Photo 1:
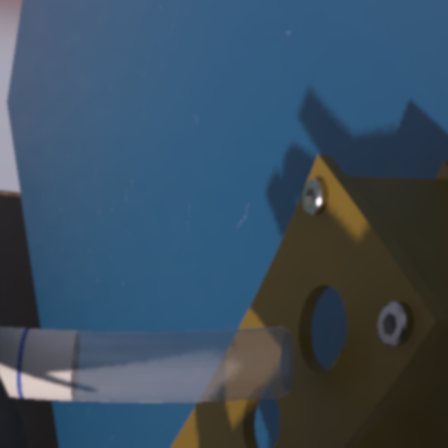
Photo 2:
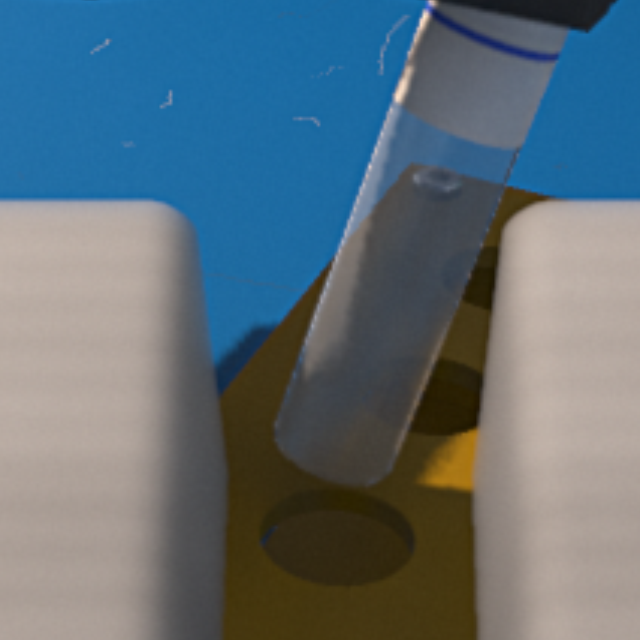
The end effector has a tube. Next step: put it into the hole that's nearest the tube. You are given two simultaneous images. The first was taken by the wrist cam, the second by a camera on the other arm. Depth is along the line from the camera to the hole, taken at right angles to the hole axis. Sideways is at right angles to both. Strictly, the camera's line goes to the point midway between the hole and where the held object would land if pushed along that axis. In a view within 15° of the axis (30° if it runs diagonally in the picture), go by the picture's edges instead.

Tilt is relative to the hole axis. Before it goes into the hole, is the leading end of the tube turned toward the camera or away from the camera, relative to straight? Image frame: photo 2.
toward

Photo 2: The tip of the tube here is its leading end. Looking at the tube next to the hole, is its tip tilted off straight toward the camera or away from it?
Its tip is tilted off toward the camera.

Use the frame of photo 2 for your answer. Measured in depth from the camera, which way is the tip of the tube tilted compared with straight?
Toward the camera

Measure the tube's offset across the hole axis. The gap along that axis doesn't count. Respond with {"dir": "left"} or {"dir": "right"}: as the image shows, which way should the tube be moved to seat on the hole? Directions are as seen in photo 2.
{"dir": "right"}

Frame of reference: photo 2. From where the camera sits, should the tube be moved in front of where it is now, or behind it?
in front

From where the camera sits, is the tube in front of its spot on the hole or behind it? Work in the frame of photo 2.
behind

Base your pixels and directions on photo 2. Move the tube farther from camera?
No

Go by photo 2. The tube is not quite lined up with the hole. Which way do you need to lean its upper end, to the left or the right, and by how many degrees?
To the left, 15°

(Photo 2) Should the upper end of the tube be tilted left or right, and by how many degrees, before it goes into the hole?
Left, 15 degrees
